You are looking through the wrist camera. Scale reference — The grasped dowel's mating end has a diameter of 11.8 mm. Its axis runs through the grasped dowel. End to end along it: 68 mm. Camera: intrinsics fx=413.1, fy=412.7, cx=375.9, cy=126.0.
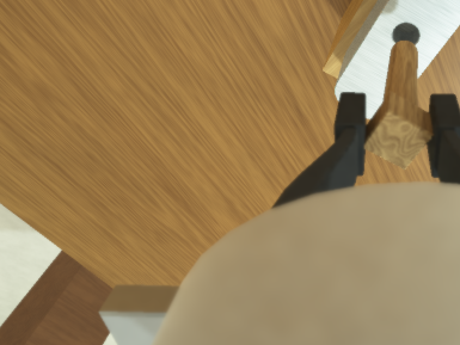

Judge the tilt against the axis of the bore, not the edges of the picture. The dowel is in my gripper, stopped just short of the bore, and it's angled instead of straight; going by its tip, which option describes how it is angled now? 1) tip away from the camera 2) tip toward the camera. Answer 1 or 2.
1
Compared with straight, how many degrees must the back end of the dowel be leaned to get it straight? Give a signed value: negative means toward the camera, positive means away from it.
+6°
